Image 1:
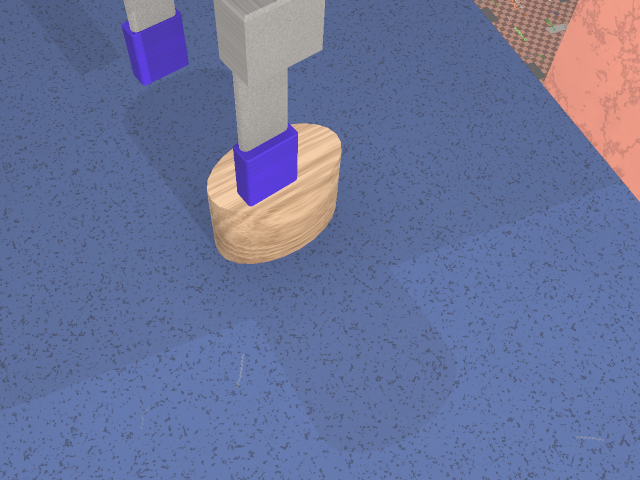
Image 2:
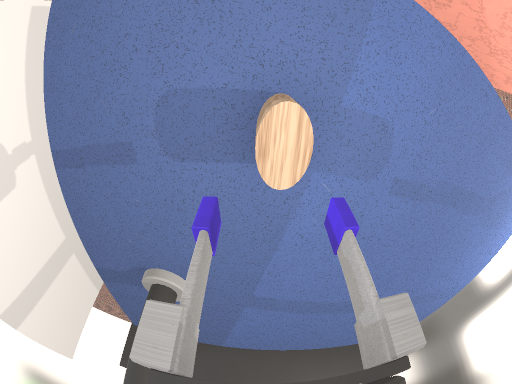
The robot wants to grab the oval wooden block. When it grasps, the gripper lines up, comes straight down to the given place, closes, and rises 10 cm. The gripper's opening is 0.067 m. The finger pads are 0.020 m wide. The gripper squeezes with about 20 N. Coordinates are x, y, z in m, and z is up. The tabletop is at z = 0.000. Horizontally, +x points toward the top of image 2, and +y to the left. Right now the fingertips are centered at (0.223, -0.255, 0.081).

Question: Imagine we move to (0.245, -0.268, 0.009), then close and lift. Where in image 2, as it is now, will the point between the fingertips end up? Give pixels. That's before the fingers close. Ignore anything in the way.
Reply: (284, 137)

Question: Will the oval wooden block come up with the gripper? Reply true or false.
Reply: true
